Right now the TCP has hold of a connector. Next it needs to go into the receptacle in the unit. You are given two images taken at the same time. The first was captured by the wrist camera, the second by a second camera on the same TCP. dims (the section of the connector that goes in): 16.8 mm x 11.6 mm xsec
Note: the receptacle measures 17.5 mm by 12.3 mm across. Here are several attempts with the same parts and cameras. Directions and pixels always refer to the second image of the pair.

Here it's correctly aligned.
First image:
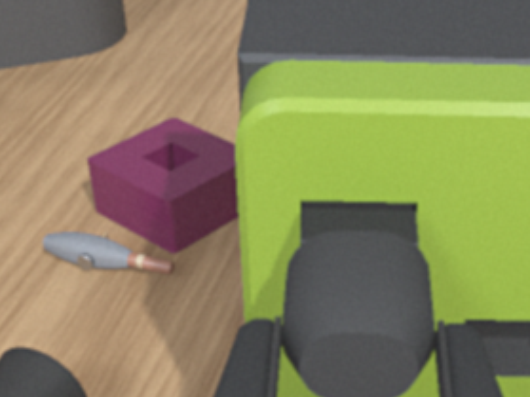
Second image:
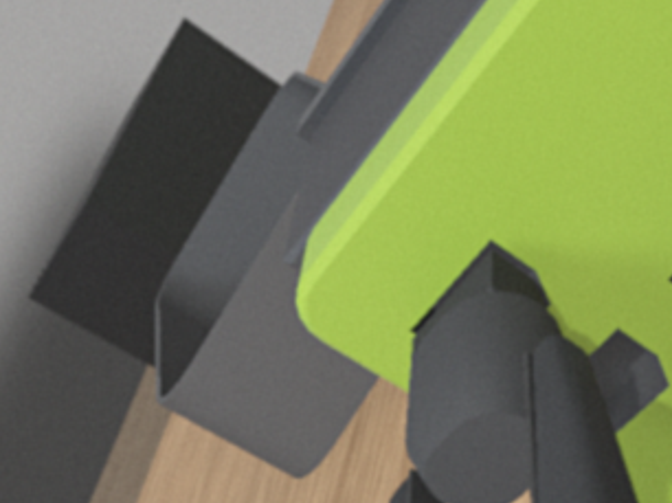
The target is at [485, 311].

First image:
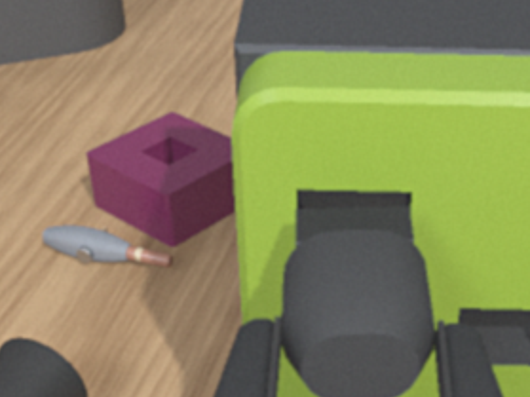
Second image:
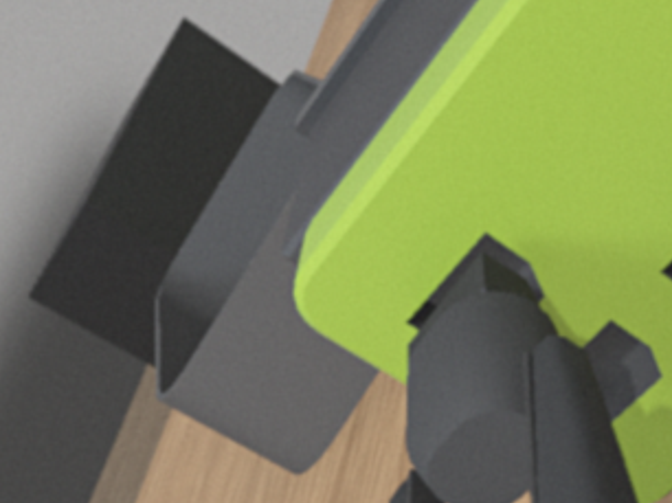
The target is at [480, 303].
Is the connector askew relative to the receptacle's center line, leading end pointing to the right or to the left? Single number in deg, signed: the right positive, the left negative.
-1.9
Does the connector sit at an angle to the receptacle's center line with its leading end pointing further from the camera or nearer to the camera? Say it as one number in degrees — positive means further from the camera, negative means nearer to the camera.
+0.9
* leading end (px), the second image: [480, 319]
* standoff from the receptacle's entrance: 0.41 cm

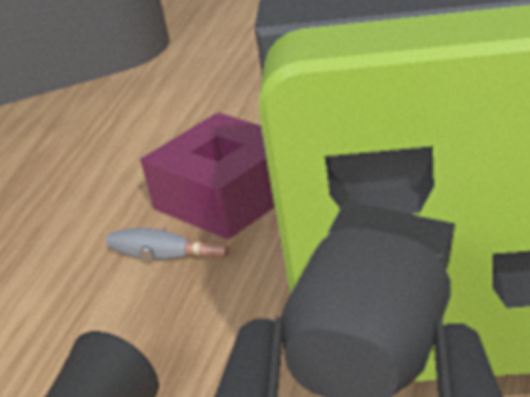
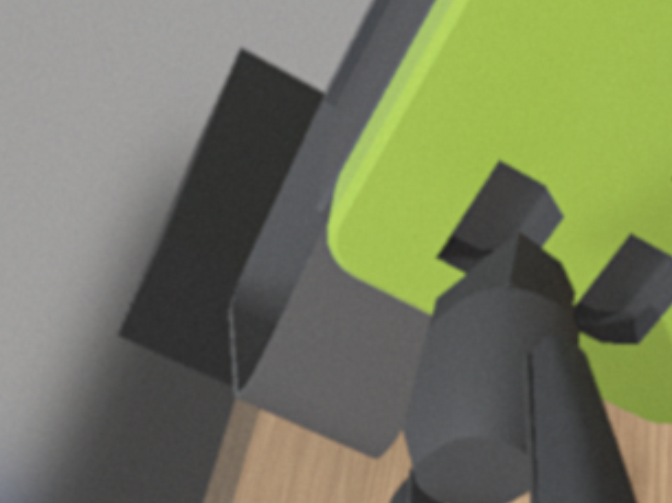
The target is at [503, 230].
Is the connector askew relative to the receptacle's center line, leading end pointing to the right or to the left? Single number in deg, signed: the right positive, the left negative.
+9.5
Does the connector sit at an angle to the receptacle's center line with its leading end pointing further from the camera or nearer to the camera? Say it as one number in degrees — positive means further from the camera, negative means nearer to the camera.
-13.1
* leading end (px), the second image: [511, 289]
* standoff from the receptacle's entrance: 1.81 cm

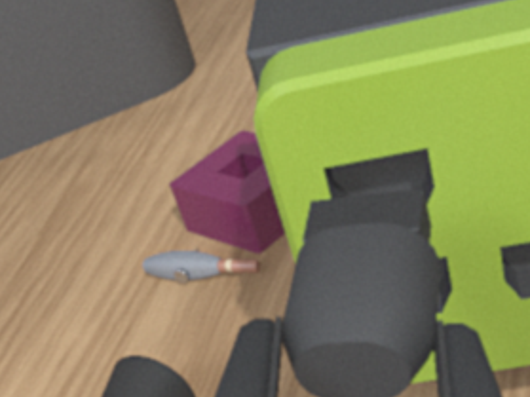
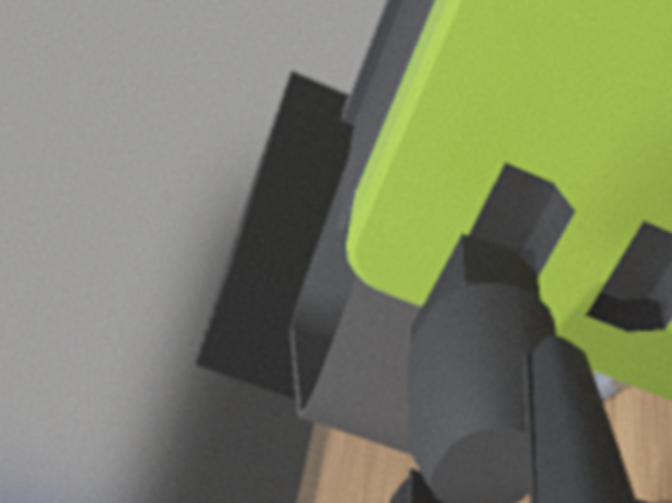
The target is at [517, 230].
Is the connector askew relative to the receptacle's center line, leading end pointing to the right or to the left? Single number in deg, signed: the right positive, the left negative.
-2.4
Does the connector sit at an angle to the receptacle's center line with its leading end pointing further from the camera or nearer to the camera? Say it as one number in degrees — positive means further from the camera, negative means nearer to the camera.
-10.5
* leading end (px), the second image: [477, 292]
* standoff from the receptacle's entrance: 1.96 cm

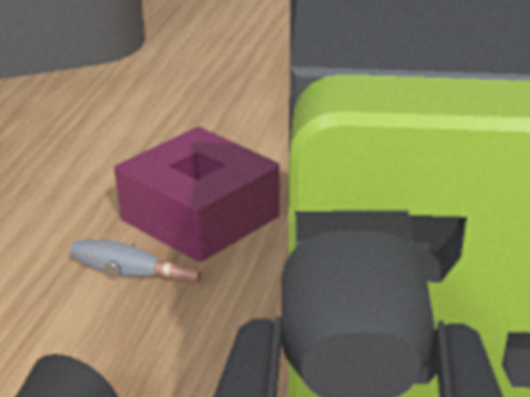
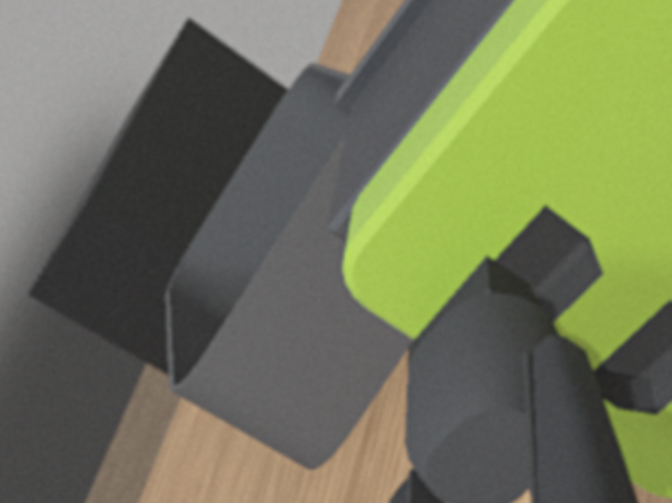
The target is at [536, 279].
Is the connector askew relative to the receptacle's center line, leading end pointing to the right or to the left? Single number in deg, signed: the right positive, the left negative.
-1.8
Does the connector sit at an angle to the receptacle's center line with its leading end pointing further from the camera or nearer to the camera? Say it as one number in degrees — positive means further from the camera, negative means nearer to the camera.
+2.0
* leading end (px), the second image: [481, 323]
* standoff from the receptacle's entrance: 0.20 cm
